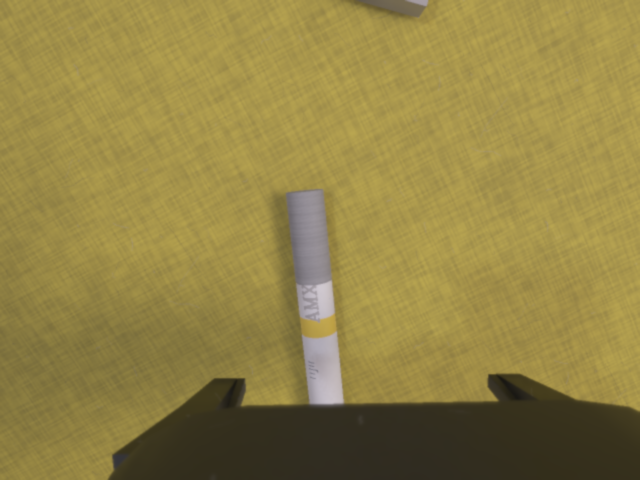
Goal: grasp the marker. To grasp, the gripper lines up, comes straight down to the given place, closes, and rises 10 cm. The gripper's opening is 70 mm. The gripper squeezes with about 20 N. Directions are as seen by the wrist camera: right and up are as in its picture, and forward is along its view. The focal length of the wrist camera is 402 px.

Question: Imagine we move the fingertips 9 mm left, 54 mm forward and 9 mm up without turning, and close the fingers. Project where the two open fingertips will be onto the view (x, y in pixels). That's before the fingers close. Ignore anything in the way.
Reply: [247, 317] and [412, 314]

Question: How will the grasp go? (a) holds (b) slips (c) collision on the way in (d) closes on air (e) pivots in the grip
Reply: d

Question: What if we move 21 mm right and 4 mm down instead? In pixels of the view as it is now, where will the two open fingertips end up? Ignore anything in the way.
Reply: [317, 397] and [557, 393]

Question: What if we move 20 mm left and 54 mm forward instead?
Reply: [222, 338] and [387, 335]

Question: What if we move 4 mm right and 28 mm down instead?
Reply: [260, 479] and [500, 474]

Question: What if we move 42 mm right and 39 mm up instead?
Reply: [390, 248] and [630, 245]

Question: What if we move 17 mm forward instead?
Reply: [255, 365] and [465, 362]
